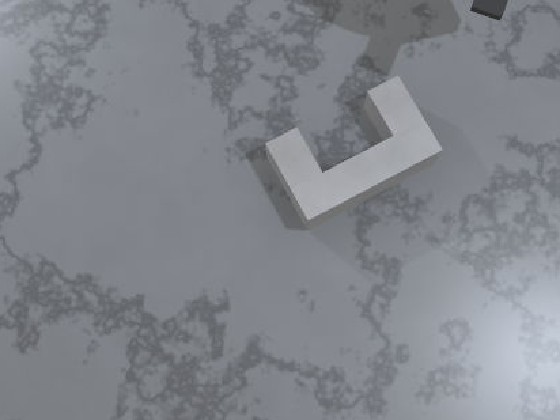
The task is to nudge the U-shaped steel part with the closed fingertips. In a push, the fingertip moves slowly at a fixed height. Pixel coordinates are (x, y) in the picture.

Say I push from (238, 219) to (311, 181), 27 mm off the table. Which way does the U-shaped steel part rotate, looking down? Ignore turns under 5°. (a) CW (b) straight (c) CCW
b
